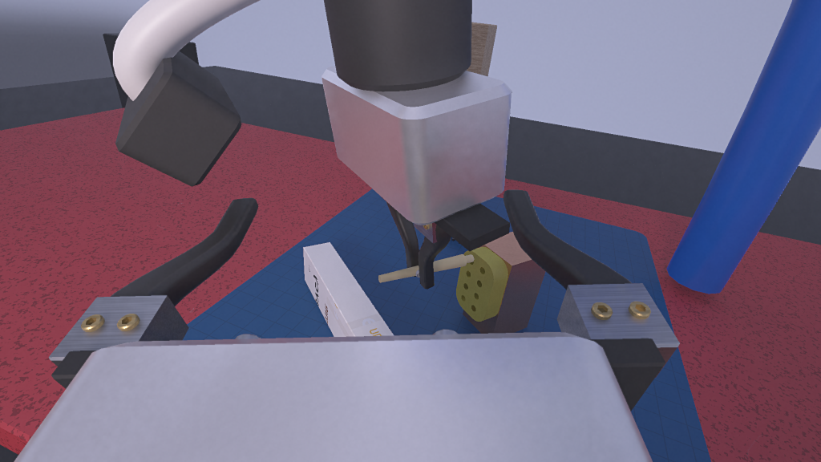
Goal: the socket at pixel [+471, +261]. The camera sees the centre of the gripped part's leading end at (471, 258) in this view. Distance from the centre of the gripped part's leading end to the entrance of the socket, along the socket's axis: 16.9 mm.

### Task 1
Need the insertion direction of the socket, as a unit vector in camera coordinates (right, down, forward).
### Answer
[0.85, -0.18, 0.49]
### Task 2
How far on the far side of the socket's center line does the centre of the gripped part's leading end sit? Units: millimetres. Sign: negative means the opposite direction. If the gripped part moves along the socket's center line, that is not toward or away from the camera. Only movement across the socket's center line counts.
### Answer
-24
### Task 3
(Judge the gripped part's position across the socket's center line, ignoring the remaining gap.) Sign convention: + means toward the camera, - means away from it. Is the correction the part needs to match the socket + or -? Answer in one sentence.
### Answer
The correction is -.
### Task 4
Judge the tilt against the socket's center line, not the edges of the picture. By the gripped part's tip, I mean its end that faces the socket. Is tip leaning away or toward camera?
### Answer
toward
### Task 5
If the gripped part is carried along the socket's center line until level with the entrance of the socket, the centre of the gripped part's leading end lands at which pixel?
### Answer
(492, 252)
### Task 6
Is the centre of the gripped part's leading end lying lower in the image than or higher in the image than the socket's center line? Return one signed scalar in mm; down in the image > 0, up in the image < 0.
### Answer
-2
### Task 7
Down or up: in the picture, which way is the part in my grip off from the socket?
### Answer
up
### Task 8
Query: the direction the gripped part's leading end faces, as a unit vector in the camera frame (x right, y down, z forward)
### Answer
[0.88, -0.15, 0.44]
